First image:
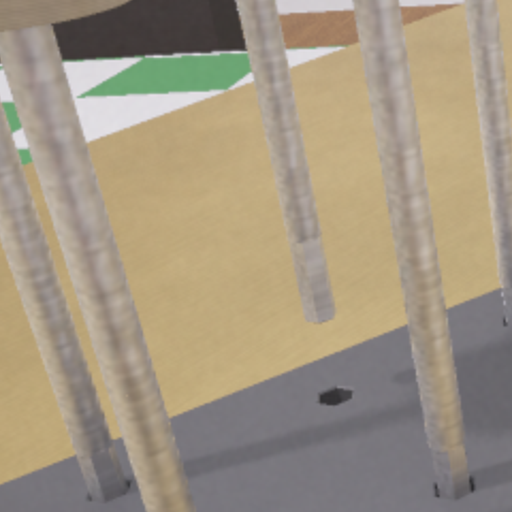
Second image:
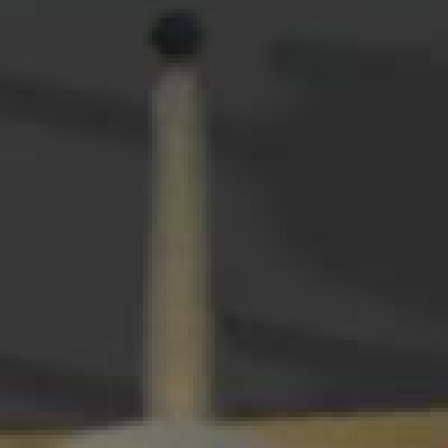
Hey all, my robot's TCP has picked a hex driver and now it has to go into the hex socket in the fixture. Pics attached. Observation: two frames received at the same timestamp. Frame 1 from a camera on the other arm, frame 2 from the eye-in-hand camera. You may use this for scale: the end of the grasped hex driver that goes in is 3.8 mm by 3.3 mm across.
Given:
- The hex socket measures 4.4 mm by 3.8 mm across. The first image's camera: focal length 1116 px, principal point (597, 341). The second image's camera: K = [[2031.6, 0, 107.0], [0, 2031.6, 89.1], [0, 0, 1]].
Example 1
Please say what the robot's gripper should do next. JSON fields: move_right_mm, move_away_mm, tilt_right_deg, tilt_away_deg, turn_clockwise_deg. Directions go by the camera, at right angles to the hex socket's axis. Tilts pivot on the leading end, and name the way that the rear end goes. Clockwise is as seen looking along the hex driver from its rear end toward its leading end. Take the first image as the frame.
{"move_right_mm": -0.2, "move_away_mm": -0.1, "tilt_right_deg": 0, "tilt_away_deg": -1, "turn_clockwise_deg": -5}
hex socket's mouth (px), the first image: (335, 395)
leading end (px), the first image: (321, 317)
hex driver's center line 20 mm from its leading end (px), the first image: (286, 148)
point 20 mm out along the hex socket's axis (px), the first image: (302, 240)
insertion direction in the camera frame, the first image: [0.07, 0.88, 0.47]
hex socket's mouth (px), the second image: (178, 37)
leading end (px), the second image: (179, 91)
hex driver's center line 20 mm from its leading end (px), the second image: (179, 216)
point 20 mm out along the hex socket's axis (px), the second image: (174, 150)
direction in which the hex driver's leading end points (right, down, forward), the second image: [0.03, -0.40, 0.92]
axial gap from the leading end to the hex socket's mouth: 10 mm
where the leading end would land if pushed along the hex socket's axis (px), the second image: (181, 36)
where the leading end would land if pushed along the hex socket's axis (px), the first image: (337, 394)

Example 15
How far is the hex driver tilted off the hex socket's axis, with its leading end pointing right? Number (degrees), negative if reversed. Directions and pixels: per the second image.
-1

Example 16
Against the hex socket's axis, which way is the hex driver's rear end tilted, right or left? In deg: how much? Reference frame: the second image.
1° right
